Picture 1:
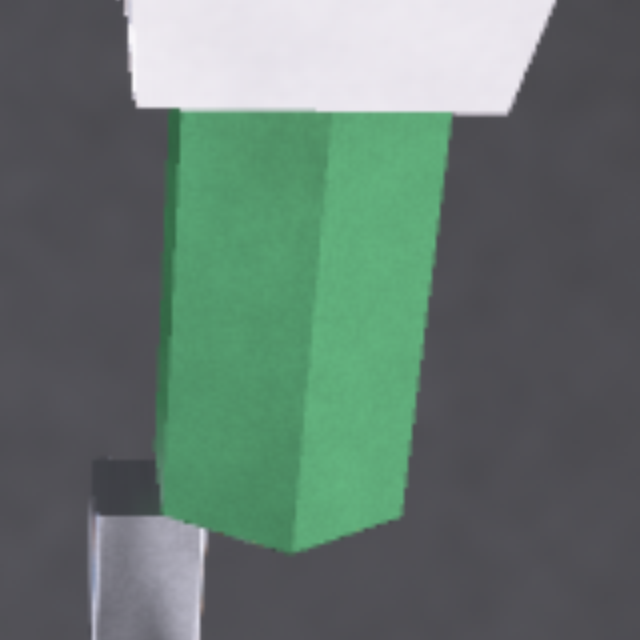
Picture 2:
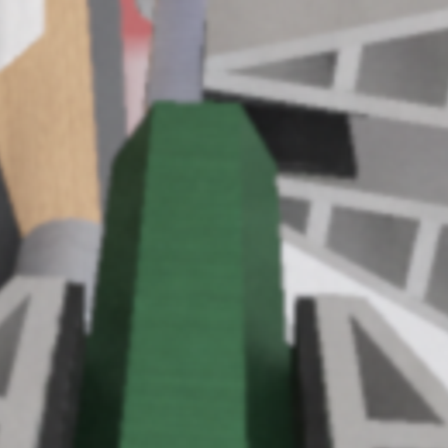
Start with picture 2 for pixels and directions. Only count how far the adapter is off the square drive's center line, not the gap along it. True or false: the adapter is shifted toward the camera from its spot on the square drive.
True

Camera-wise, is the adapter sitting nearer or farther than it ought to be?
nearer

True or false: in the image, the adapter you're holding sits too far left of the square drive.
False
